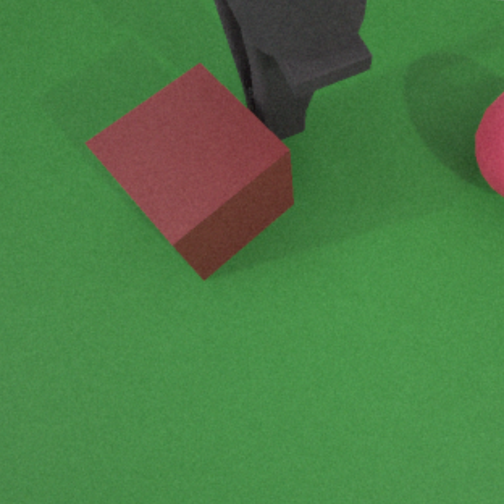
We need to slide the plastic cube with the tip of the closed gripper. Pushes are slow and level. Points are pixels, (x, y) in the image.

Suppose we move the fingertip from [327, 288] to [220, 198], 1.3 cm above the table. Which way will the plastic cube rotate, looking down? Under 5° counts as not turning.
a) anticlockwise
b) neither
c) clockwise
b
